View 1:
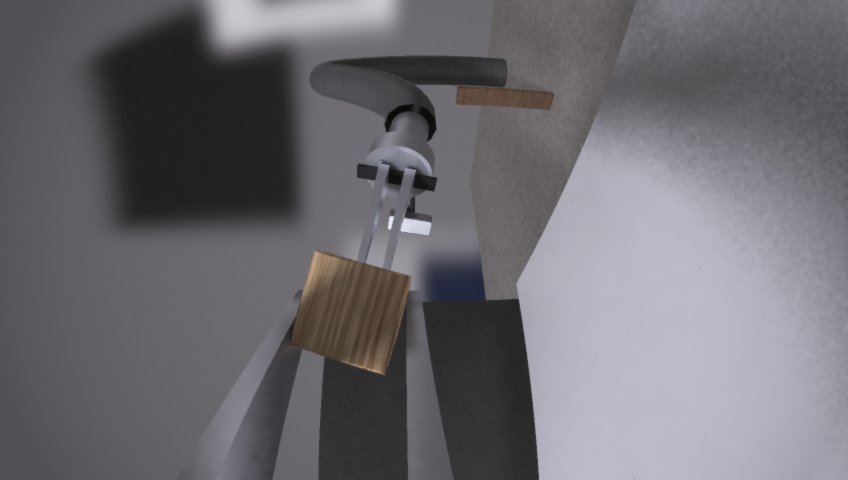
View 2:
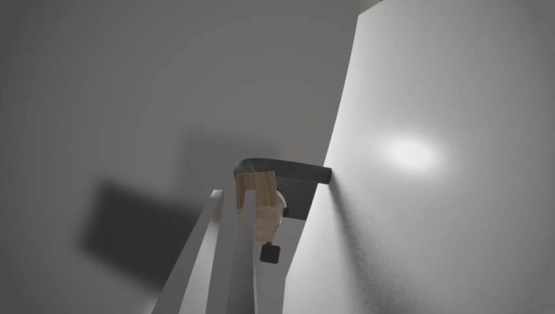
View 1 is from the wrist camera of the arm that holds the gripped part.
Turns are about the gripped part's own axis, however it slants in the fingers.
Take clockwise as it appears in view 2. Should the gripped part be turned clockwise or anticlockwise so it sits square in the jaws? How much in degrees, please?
Clockwise, 16 degrees

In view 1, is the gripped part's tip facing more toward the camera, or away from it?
Away
